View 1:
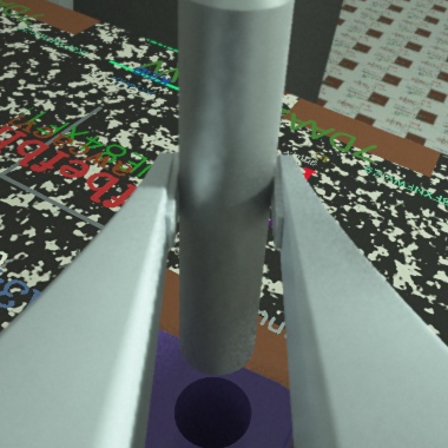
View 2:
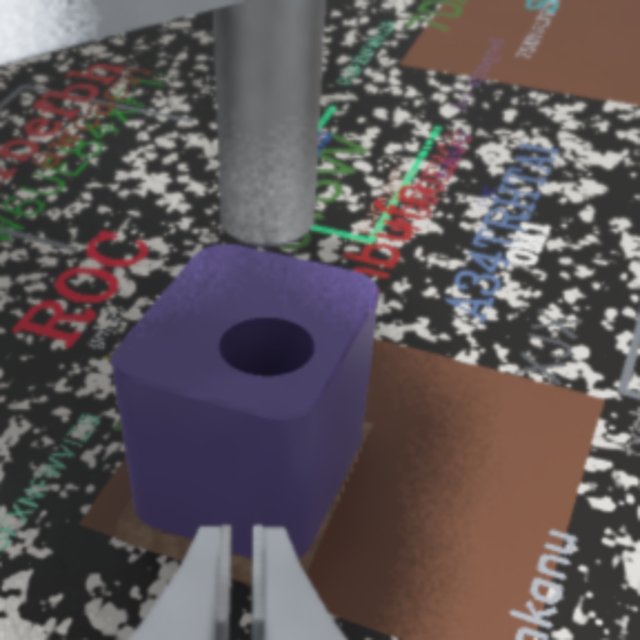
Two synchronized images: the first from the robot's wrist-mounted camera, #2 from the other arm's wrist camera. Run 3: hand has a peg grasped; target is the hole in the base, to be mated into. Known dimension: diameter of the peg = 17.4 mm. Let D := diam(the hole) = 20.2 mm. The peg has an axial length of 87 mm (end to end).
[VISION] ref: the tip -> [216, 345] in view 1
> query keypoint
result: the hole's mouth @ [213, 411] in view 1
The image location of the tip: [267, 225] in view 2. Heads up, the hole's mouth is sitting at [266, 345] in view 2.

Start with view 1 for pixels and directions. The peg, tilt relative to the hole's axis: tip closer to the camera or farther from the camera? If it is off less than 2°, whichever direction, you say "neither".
neither
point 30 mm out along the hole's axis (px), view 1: [217, 338]
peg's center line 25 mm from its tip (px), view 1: [221, 270]
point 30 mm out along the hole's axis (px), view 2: [267, 212]
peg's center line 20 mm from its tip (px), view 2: [268, 116]
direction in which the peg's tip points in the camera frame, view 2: [0.00, 0.66, 0.75]
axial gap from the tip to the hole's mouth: 27.3 mm
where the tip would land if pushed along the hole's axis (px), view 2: [266, 345]
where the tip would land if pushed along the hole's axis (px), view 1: [213, 411]
